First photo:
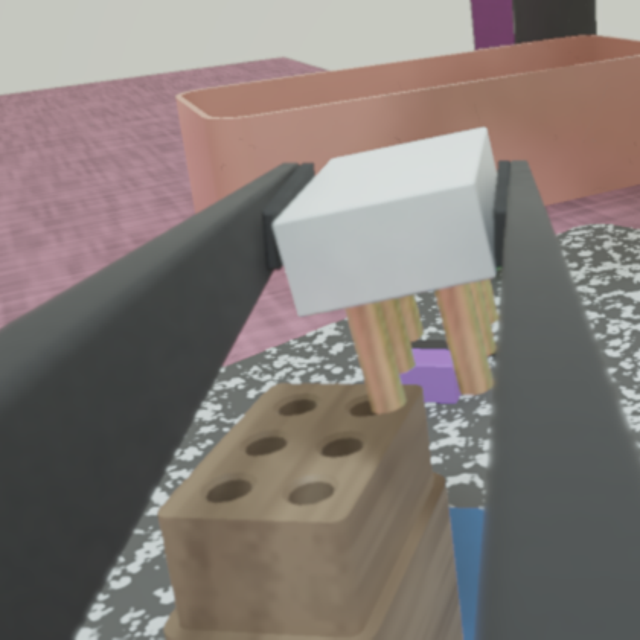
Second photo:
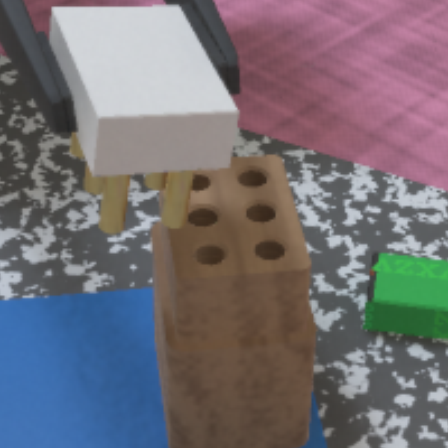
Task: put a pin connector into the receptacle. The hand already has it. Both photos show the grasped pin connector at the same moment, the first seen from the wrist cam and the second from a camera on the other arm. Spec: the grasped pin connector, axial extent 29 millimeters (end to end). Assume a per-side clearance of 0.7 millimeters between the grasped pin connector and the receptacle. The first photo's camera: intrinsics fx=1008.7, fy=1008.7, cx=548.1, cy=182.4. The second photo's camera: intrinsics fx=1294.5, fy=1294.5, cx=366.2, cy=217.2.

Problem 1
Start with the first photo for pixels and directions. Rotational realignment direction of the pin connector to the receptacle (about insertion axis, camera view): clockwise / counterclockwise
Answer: clockwise
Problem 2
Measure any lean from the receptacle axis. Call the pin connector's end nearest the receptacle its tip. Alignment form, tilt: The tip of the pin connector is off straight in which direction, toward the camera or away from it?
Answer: The tip is off straight by 3° toward the camera.
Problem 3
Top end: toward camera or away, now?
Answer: away
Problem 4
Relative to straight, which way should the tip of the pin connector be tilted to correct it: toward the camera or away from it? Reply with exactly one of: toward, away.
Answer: away
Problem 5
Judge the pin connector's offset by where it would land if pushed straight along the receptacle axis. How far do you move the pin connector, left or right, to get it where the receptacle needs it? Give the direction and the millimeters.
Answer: 21.1 mm left
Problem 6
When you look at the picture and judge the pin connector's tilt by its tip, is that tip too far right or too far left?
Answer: The tip is too far right.
